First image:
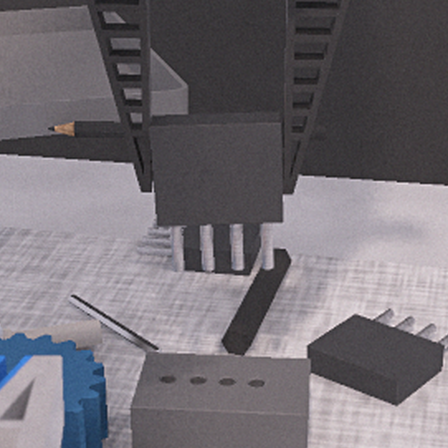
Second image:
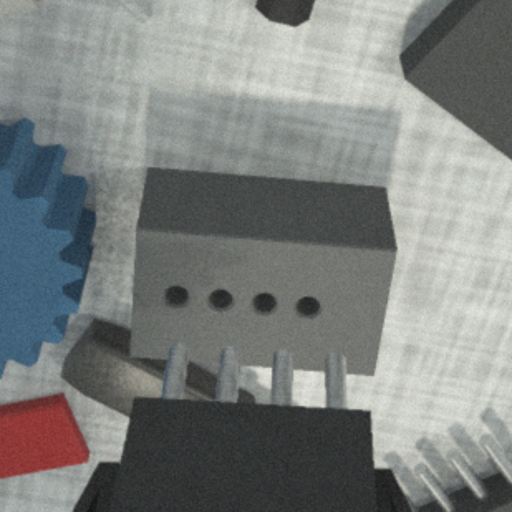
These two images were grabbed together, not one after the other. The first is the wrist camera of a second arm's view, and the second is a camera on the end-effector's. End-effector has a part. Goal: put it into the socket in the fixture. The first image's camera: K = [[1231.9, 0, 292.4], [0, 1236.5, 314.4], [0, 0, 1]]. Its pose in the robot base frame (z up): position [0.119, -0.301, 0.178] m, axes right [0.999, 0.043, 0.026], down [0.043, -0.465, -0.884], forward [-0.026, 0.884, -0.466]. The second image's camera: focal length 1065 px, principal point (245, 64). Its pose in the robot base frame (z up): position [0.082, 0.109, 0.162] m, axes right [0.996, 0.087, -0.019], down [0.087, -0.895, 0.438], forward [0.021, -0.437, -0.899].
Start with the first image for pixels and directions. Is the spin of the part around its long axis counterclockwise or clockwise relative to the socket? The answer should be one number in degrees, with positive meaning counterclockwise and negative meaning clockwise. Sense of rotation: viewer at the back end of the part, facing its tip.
+4
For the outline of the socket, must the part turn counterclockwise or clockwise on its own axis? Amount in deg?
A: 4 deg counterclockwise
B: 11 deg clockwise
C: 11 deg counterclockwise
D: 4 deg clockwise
D
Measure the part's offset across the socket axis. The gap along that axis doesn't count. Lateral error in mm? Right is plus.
3 mm
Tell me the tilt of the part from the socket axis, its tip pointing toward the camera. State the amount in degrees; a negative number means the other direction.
0
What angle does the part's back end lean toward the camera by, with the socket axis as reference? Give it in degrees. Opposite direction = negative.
0
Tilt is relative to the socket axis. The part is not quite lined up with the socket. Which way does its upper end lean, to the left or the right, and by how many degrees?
To the left, 3°
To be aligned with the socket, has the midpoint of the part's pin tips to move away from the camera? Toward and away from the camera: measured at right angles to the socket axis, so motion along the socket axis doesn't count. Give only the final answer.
No
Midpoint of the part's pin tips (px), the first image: (223, 268)
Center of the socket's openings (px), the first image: (212, 380)
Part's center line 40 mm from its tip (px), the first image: (215, 125)
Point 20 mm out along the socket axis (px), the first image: (212, 314)
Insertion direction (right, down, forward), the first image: [-0.03, 0.88, 0.47]
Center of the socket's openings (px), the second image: (242, 302)
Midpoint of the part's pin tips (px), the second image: (257, 355)
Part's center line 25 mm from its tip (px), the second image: (246, 484)
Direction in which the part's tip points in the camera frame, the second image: [0.06, -0.44, 0.90]
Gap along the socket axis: 28 mm
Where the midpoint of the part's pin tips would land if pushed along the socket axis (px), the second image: (258, 248)
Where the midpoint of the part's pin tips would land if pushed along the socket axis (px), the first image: (223, 358)
